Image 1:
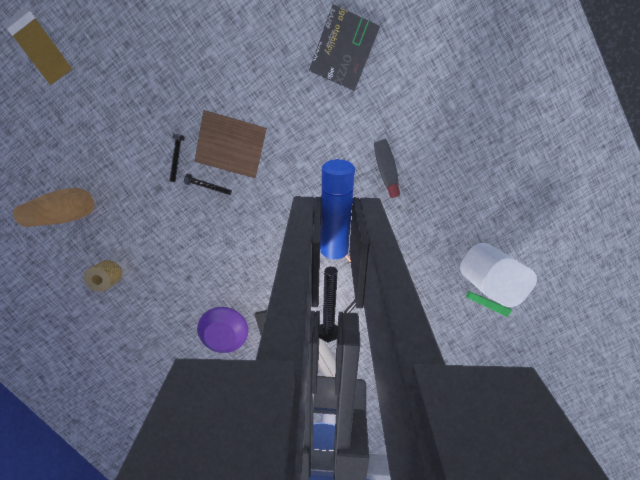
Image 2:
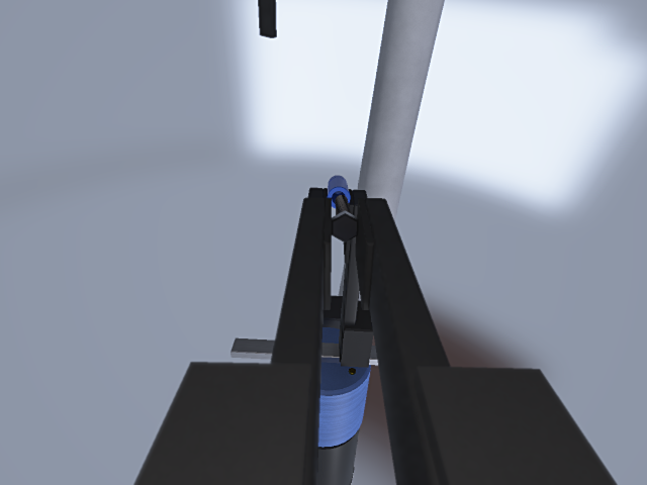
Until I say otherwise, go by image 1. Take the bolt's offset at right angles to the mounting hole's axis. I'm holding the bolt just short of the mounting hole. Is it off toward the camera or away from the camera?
It's off away from the camera.
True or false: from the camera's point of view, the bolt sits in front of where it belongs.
False
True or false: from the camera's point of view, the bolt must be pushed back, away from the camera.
False
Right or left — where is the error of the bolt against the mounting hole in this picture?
Left
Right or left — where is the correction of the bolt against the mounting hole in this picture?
Right
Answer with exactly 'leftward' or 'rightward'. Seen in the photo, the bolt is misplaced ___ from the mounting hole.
leftward
